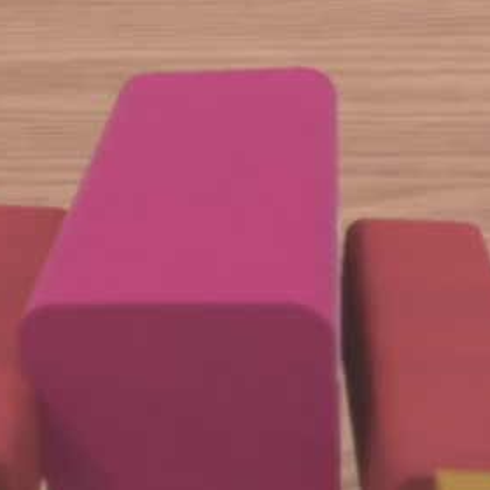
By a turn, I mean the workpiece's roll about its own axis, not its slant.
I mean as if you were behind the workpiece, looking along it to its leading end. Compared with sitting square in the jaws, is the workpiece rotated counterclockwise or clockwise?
Counterclockwise

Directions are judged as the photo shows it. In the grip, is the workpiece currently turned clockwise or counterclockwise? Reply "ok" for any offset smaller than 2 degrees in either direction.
Counterclockwise
